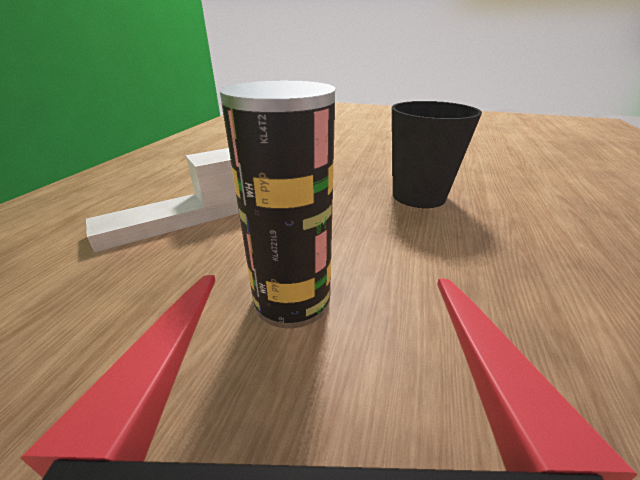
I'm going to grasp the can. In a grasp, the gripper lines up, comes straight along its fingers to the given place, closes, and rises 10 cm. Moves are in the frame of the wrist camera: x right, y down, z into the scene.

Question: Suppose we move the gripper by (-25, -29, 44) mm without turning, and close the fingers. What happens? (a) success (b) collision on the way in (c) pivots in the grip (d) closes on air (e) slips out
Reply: a

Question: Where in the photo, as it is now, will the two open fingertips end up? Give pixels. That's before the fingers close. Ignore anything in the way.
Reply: (197, 217) and (365, 219)

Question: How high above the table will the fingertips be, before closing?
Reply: 67 mm

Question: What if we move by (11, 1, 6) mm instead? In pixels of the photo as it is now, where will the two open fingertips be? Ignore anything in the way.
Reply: (244, 277) and (458, 280)

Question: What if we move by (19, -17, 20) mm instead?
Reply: (267, 238) and (461, 241)

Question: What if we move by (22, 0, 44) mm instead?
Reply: (279, 268) and (448, 271)

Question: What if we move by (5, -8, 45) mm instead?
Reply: (249, 254) and (416, 257)

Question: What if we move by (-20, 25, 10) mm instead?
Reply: (179, 328) and (387, 332)

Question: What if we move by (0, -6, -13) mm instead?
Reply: (204, 265) and (450, 269)

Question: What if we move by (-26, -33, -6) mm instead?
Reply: (148, 199) and (380, 202)

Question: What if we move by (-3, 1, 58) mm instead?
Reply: (241, 267) and (398, 270)
